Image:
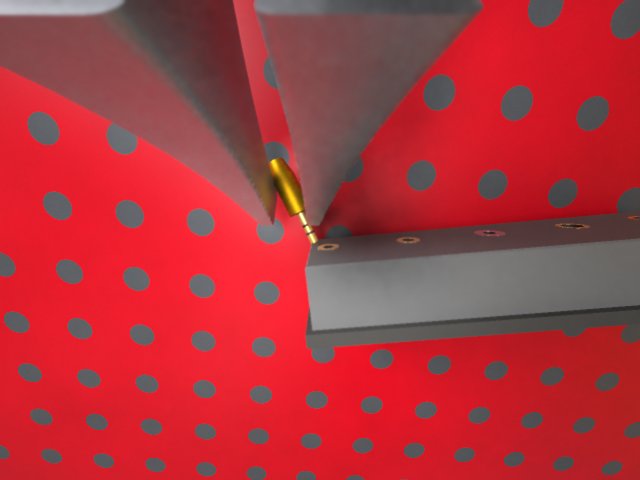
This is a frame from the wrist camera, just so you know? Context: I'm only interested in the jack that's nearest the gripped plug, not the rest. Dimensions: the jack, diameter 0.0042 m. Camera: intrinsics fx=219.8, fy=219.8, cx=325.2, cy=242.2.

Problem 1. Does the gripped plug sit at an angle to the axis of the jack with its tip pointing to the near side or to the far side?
Near side
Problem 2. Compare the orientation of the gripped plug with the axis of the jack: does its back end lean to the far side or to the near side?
Far side
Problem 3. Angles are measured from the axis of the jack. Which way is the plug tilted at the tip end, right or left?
Right
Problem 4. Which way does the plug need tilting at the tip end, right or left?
Left
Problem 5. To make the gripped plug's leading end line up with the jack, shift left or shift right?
Right
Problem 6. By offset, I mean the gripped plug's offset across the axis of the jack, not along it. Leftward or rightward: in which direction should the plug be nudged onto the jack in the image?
Rightward
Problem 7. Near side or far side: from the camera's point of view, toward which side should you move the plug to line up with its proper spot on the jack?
Near side
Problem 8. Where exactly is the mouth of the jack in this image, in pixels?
[328, 246]
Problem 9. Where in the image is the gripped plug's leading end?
[315, 243]
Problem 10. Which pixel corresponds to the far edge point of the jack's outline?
[328, 245]
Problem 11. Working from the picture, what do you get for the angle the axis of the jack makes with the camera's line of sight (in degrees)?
75
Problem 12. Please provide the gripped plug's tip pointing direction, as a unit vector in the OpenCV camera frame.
[0.43, 0.90, 0.11]
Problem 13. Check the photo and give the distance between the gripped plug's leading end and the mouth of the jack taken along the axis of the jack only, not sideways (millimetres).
0.6
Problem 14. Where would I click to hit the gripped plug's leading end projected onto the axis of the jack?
[328, 245]
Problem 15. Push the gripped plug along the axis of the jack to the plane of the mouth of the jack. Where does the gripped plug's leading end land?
[315, 244]
